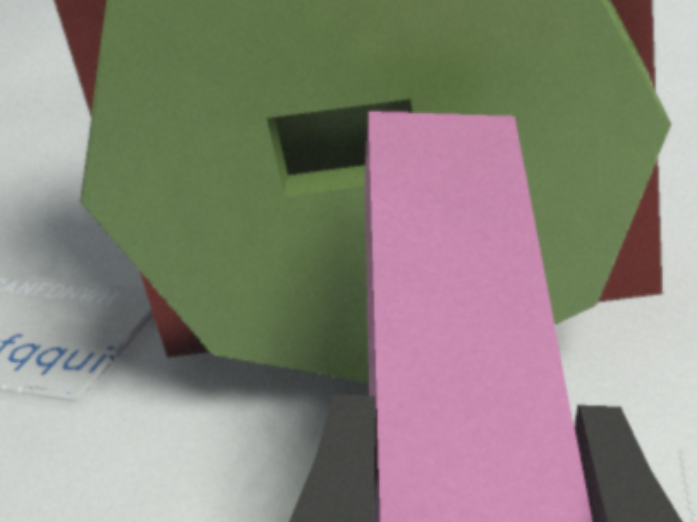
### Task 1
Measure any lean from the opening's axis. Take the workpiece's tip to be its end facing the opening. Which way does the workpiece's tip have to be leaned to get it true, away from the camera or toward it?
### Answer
Away

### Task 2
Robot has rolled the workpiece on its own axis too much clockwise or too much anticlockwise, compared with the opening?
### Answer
clockwise

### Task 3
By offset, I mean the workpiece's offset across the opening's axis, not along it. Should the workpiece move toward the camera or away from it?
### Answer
away

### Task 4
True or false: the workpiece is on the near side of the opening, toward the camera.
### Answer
True

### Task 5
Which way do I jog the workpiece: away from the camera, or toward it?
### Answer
away

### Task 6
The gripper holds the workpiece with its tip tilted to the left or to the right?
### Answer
The tip is tilted to the left.

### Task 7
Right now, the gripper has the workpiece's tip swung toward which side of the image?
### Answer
Left

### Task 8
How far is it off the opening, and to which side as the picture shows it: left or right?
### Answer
9.6 mm to the right
